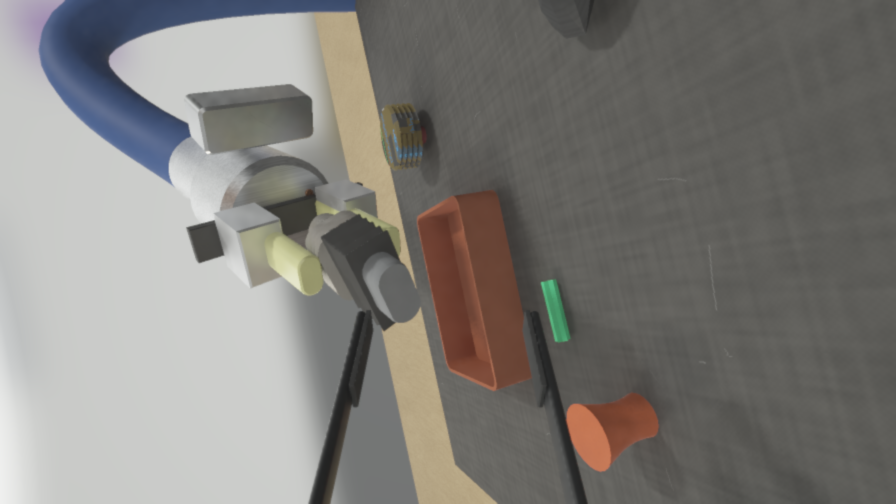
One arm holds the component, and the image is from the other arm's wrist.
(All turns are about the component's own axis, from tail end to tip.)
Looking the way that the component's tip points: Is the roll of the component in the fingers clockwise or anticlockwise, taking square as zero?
Clockwise
